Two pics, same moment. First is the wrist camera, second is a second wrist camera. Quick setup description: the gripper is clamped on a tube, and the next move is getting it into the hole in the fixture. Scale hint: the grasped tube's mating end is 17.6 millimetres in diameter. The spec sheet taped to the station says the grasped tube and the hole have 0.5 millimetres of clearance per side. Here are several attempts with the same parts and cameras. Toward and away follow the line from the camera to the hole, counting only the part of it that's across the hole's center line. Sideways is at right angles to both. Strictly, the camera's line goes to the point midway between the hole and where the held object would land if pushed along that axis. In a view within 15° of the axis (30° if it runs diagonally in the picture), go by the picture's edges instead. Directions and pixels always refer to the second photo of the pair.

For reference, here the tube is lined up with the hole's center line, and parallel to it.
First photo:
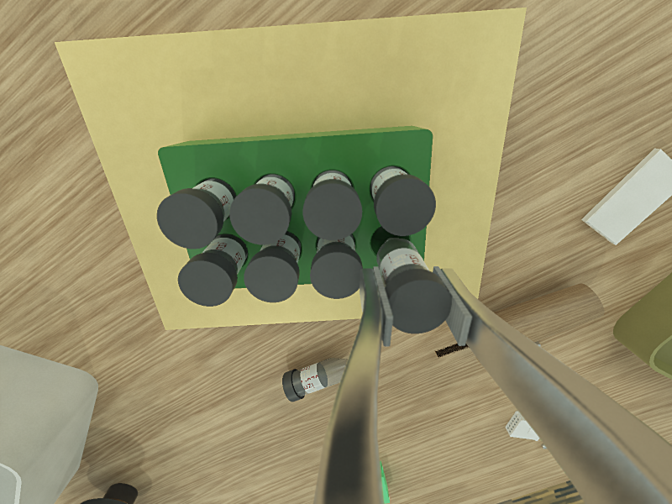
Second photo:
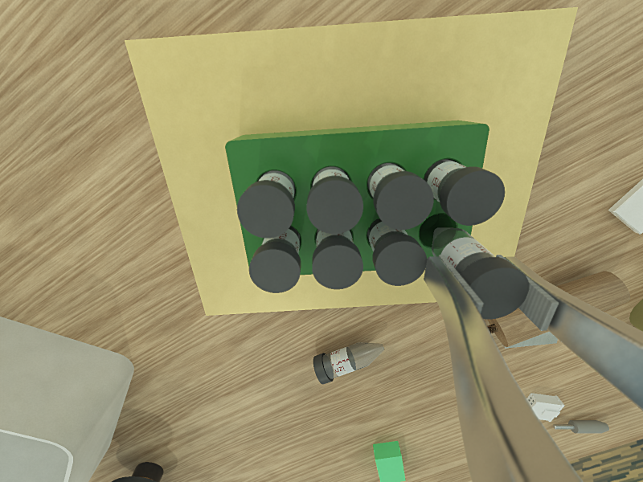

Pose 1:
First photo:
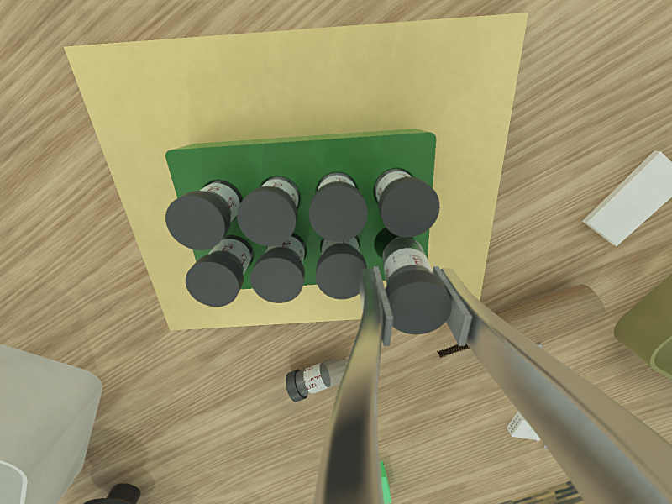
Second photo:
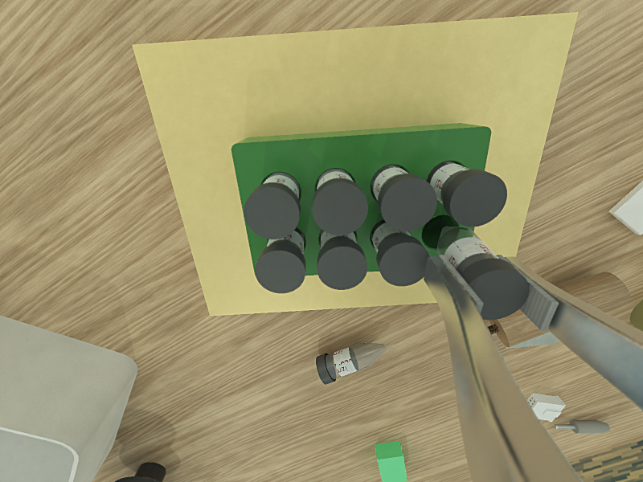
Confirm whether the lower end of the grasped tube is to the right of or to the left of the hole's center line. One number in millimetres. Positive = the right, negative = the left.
+2.7
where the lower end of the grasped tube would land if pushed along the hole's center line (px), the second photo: [444, 228]
